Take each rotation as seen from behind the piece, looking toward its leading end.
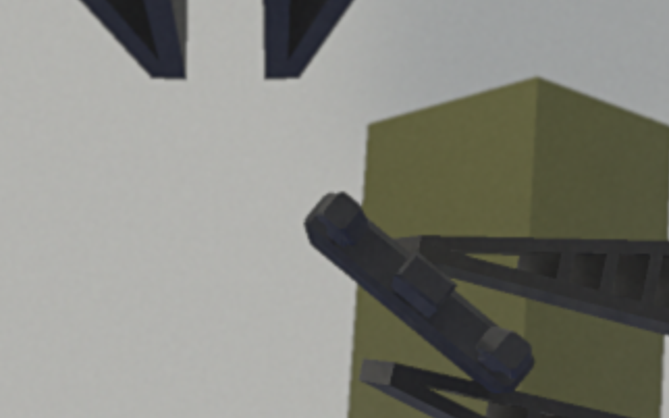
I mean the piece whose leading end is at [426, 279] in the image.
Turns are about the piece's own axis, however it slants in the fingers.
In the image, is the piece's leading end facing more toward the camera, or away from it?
toward
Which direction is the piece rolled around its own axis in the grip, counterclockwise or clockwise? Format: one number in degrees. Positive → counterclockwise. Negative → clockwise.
28
